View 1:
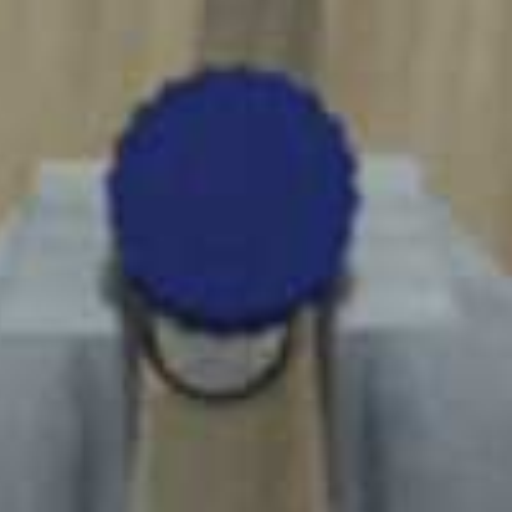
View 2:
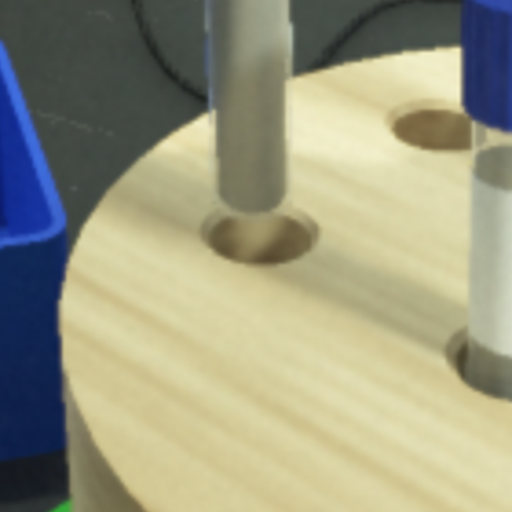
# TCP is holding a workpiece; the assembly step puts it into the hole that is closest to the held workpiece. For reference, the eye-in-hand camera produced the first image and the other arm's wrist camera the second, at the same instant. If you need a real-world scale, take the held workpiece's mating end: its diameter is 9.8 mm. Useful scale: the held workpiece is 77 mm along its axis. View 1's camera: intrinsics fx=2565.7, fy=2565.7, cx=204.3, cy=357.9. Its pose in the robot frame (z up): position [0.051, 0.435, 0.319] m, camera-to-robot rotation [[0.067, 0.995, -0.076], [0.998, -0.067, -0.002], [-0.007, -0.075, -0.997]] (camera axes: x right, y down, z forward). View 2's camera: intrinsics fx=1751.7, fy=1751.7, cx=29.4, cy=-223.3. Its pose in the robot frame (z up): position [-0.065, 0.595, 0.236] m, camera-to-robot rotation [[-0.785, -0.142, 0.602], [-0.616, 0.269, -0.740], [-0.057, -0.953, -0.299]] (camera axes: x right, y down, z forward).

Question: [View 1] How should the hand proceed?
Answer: It's lined up and straight, so slide it straight in.
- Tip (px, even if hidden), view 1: (218, 329)
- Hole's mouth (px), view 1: (217, 322)
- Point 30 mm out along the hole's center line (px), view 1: (216, 282)
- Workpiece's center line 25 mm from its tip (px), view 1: (221, 298)
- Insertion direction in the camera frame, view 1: [0.01, 0.08, 1.00]
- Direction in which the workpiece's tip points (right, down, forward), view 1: [0.00, 0.07, 1.00]
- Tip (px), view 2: (252, 202)
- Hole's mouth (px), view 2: (259, 231)
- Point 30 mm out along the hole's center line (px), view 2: (255, 5)
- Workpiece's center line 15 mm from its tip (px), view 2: (249, 91)
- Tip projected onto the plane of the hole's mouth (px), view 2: (253, 229)
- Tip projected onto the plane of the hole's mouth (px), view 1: (218, 333)
